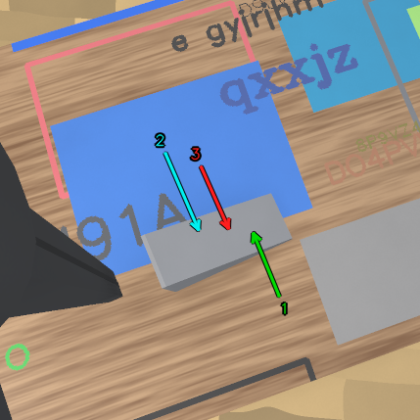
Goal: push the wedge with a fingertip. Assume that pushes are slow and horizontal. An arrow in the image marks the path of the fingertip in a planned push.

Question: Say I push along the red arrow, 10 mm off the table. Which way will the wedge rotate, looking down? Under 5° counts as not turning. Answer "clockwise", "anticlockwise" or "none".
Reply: clockwise

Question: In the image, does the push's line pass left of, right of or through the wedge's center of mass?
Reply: Right of it

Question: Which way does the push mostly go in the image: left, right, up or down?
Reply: down
